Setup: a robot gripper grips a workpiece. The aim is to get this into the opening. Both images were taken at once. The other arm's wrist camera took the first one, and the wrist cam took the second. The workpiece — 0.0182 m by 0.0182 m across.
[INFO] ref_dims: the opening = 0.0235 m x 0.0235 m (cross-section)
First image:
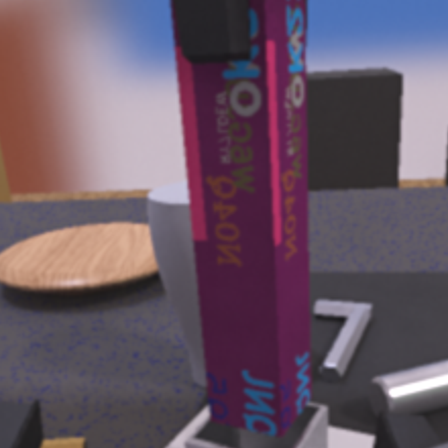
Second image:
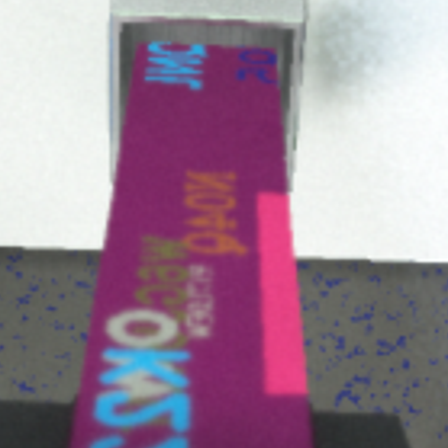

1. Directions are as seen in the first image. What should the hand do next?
It's lined up and straight, so slide it straight in.
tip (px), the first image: (262, 411)
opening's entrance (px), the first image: (258, 422)
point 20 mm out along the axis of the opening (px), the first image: (253, 348)
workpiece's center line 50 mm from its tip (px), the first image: (250, 203)
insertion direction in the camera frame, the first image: [0.06, 0.91, 0.41]
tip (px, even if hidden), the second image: (204, 106)
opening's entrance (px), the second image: (204, 104)
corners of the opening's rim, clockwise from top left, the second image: (120, 21), (294, 28), (284, 183), (118, 177)
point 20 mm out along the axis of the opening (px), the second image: (201, 166)
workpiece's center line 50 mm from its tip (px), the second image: (196, 295)
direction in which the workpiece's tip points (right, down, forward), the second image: [-0.02, -0.47, 0.88]
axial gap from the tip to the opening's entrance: 3 mm
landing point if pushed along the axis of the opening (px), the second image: (204, 96)
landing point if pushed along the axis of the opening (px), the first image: (262, 423)
